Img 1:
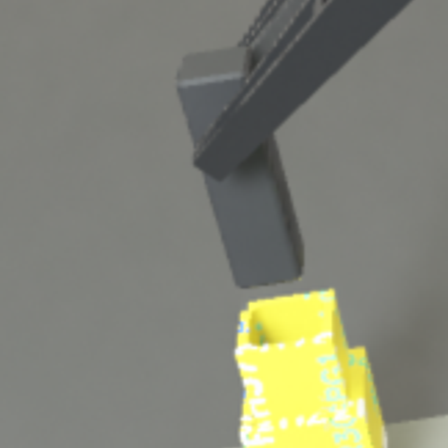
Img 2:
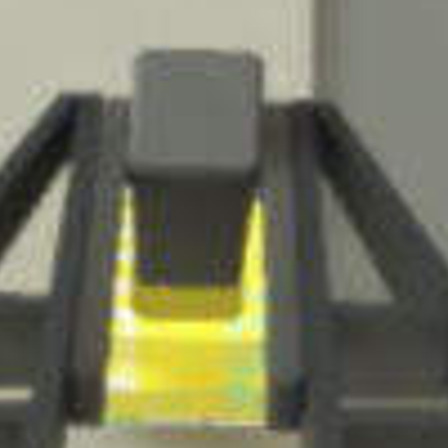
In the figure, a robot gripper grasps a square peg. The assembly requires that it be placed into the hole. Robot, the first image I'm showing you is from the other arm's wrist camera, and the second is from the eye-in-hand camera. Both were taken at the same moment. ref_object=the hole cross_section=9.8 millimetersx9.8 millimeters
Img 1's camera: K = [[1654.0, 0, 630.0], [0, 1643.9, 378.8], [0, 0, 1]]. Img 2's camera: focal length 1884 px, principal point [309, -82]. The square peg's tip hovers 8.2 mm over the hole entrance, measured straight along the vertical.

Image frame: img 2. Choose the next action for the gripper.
It's lined up and straight, so guide it straight in.
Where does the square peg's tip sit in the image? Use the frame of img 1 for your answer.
[271, 269]
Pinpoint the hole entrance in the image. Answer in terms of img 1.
[285, 321]
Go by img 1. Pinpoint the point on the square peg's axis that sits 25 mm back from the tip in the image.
[221, 93]
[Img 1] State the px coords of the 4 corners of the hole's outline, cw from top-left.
[250, 307], [324, 296], [322, 336], [246, 348]
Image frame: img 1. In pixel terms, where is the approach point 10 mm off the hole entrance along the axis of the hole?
[268, 257]
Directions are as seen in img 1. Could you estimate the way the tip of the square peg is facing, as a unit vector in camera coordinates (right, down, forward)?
[0.11, 0.80, 0.58]
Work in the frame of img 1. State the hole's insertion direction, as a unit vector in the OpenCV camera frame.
[0.10, 0.80, 0.59]
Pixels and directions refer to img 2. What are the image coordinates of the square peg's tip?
[190, 235]
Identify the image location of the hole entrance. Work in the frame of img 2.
[189, 262]
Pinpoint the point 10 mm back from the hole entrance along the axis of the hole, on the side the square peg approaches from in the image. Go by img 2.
[190, 229]
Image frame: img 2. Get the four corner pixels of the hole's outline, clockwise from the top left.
[132, 202], [250, 206], [247, 324], [125, 320]
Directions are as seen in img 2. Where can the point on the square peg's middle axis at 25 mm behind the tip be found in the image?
[196, 129]
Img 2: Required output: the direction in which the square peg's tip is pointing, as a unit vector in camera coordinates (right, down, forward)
[-0.07, 0.43, 0.90]
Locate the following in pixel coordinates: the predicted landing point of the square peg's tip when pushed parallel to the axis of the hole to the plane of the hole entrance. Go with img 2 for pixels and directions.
[189, 262]
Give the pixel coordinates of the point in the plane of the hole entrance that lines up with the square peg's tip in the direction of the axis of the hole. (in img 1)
[285, 321]
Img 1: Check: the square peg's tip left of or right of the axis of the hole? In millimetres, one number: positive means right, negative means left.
0
